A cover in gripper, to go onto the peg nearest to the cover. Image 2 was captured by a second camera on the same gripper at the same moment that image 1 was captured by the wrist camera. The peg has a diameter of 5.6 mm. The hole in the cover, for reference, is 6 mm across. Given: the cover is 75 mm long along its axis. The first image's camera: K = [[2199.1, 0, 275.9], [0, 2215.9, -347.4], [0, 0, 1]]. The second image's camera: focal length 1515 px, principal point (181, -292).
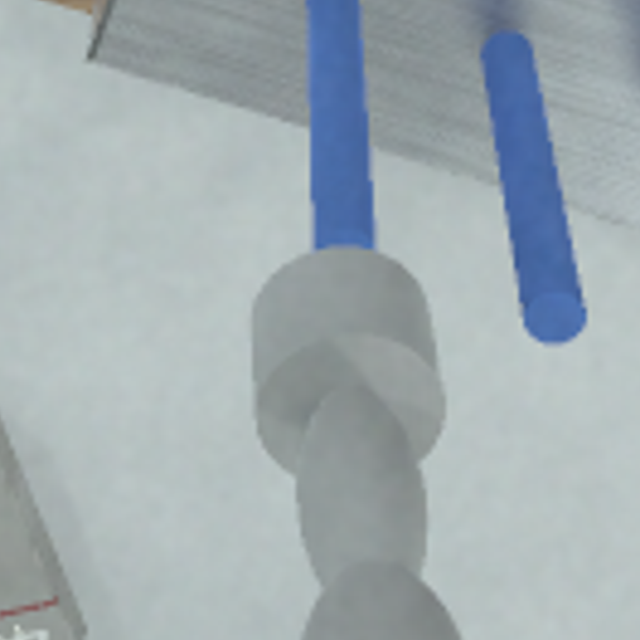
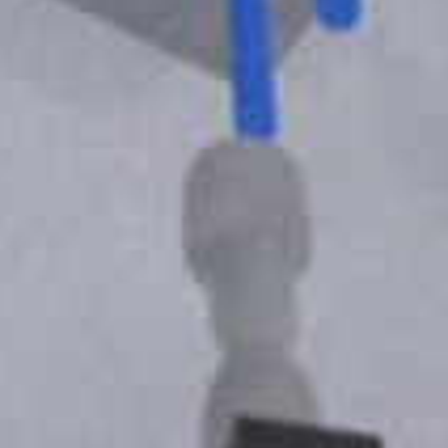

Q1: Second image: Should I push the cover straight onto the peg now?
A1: Not yet. Tilt the cover's rear end 3° farther from the camera, pivoting on its leading end. Move the cover 0.20 cm right. Then slide it straight on.
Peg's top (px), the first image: (345, 256)
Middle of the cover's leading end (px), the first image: (339, 319)
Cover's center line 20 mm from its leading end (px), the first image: (361, 498)
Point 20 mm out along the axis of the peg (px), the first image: (352, 416)
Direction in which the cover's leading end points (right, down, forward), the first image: [-0.05, -0.36, 0.93]
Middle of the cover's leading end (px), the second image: (243, 187)
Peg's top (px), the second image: (255, 127)
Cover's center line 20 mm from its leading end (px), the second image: (252, 303)
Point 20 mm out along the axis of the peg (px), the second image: (264, 237)
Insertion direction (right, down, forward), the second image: [0.00, -0.37, 0.93]
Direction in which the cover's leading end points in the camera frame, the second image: [-0.01, -0.32, 0.95]
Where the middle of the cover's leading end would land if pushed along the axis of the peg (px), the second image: (240, 130)
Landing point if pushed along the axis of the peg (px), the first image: (336, 237)
